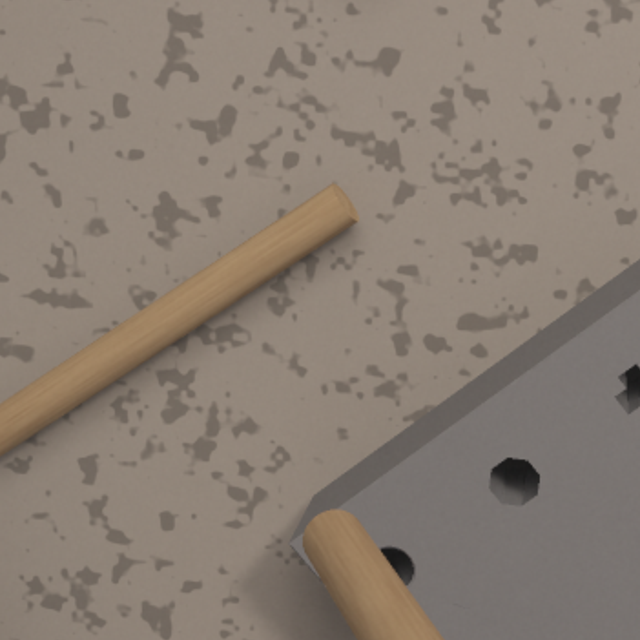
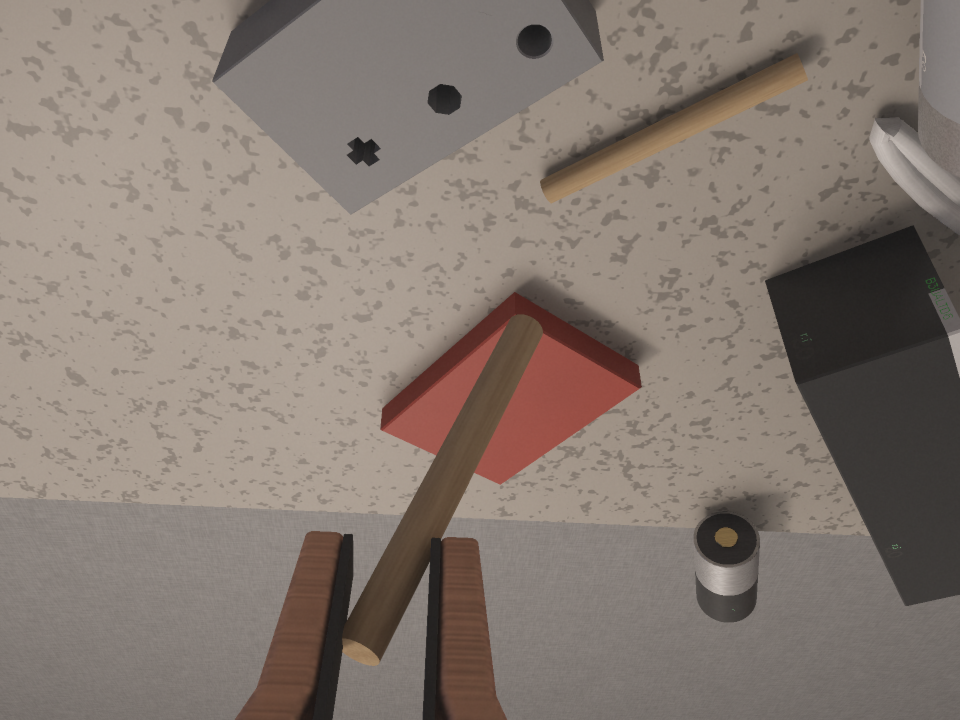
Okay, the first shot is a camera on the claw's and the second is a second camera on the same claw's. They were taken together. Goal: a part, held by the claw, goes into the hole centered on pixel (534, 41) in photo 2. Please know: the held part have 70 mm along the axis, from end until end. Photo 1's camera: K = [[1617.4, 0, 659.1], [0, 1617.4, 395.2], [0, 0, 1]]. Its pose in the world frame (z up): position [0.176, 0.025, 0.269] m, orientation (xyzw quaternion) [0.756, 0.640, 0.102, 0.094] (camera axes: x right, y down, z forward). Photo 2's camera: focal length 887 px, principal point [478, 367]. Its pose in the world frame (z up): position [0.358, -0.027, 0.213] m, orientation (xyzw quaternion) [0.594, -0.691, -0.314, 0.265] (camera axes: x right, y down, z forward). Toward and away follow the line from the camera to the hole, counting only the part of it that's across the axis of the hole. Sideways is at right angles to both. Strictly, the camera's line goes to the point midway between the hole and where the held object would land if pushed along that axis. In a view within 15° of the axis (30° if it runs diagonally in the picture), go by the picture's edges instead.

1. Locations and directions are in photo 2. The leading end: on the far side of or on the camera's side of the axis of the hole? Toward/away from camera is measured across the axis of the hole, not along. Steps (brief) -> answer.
Photo 2: leading end at [525, 328], hole at [534, 41]
Photo 1: leading end at [333, 538], hole at [389, 570]
Let g be the gap along the axis, d the offset away from photo 2's camera, and s the offset to the right in photo 2
s ≈ -4.8 mm
In photo 2 it looks 51.3 mm out along the axis: 0.48 g + 0.88 d + 0.02 s = 51.3
In photo 1 it looks -1.5 mm out along the axis: 0.39 g - 0.83 d + 0.39 s = -1.5
Solving: g = 58.0 mm, d = 26.8 mm
Answer: Far side
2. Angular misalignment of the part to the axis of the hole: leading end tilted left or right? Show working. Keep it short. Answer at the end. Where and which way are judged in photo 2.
Leading end at [525, 328]
50 mm back along its center line: [416, 538]
If it were straight, that would be at [534, 561]
The difference has a component of 117.3 px left
At about 6.41 px/mm, that's 117.3 / 6.41 = 18.3 mm
Its back end leans asin(18.3 / 50) = 21° that way, so its leading end points right
Answer: Right
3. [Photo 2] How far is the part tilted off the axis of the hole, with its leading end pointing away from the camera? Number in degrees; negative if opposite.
3
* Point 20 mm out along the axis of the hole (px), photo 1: [371, 624]
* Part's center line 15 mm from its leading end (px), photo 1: [364, 586]
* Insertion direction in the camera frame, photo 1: [-0.03, -0.27, 0.96]
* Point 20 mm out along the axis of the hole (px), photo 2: [538, 92]
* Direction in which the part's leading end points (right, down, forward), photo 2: [0.38, -0.69, 0.62]
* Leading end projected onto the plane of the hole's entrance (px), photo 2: [518, 150]
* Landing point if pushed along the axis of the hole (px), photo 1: [396, 398]
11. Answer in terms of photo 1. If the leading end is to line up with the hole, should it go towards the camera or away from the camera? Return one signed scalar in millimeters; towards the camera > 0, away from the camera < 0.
-26.2
